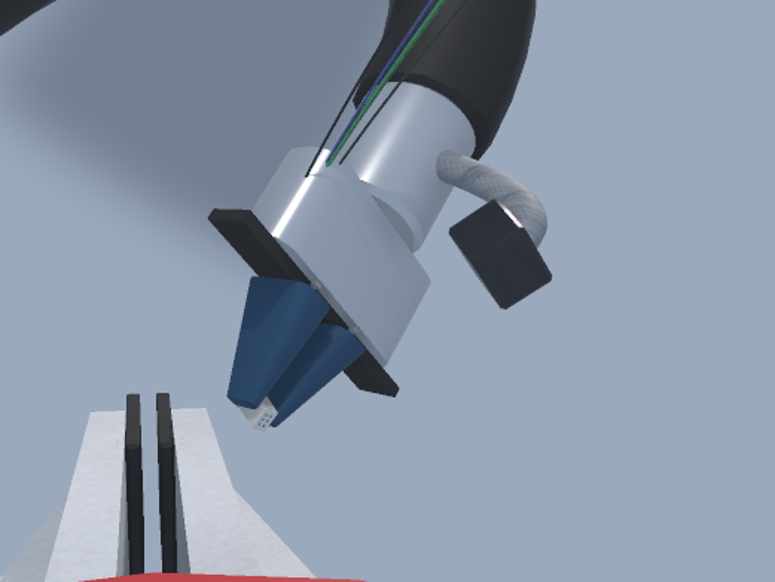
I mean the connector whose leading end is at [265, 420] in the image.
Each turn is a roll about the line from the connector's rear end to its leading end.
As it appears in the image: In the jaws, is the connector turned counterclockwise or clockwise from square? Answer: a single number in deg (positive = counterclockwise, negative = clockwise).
18
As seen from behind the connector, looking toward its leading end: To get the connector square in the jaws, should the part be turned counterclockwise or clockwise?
counterclockwise
